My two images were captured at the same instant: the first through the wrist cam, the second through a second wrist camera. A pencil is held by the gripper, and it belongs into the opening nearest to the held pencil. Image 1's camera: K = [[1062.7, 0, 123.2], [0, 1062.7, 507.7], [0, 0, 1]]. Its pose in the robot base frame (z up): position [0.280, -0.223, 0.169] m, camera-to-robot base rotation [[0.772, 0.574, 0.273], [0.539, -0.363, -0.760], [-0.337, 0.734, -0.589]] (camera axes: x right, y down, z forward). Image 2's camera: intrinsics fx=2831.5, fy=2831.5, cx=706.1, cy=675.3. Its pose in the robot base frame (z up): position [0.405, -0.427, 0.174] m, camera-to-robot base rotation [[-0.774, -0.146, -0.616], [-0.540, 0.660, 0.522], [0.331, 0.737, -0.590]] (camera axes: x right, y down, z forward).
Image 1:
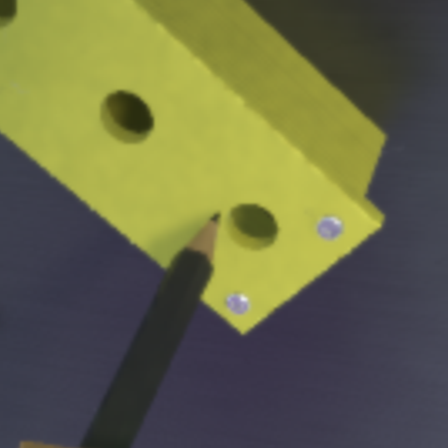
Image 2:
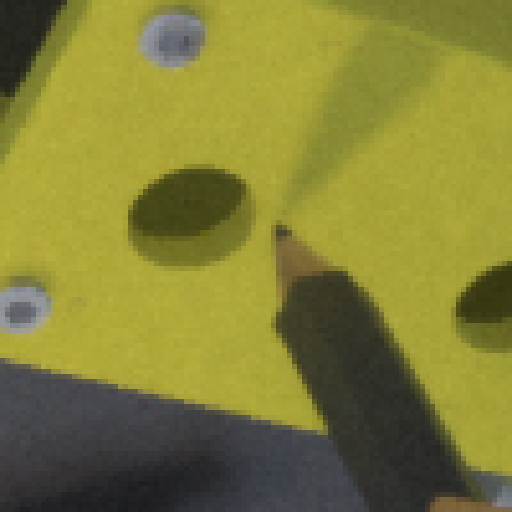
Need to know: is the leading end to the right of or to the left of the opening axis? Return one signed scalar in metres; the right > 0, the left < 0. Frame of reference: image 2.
+0.0053
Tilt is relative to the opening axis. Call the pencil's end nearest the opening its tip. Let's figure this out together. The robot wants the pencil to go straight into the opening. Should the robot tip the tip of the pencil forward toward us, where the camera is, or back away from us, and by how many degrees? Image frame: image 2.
Forward toward us, 9.6 degrees.
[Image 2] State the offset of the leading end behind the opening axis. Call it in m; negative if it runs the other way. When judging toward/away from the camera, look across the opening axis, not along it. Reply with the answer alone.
+0.0026
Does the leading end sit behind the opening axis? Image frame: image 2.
yes
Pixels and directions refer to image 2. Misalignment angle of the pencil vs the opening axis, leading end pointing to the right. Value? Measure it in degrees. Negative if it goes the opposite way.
-4.1
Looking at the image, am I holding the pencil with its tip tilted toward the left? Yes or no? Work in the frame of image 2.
Yes
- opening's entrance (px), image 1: (251,227)
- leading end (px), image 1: (218,213)
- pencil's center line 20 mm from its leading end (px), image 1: (174,303)
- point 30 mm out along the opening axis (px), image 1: (197,344)
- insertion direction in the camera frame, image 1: [0.34, -0.73, 0.59]
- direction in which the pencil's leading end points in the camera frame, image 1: [0.38, -0.82, 0.43]
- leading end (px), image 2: (278,228)
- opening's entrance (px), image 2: (192,219)
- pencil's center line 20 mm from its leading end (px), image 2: (360,381)
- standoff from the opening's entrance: 0.0007 m
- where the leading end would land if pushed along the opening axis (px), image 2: (275,221)
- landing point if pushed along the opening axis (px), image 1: (219,210)
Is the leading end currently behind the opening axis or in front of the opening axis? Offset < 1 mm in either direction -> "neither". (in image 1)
neither
